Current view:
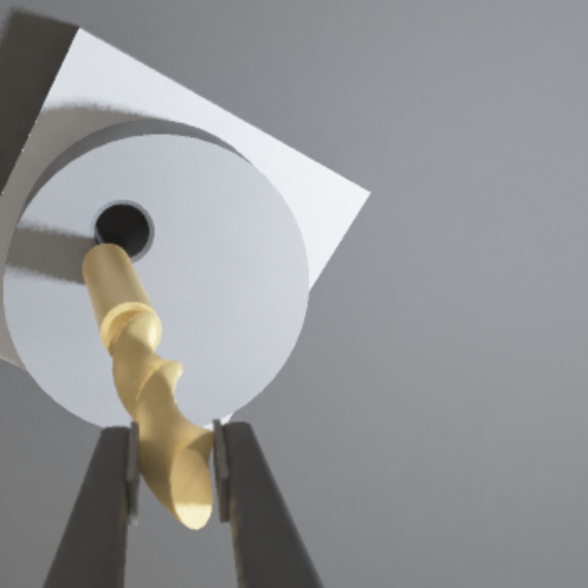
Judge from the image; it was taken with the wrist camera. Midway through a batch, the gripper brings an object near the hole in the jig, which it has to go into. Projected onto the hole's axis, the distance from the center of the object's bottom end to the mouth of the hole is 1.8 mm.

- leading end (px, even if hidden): (106, 266)
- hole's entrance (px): (121, 232)
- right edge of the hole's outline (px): (149, 232)
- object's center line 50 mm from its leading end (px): (127, 321)
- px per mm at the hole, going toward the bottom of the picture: 4.0
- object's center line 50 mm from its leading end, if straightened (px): (110, 323)
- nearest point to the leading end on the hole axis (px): (122, 234)
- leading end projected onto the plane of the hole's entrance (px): (105, 265)
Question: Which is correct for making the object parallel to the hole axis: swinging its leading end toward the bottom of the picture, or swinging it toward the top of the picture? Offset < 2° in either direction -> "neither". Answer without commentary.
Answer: neither
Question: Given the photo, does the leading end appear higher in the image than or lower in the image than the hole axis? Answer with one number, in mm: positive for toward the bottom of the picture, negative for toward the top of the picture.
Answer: 8.2
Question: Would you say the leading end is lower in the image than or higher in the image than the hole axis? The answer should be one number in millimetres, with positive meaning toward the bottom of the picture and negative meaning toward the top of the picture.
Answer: 8.2
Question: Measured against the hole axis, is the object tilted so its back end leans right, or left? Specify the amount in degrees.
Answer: right, 4°
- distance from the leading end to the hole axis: 9.1 mm
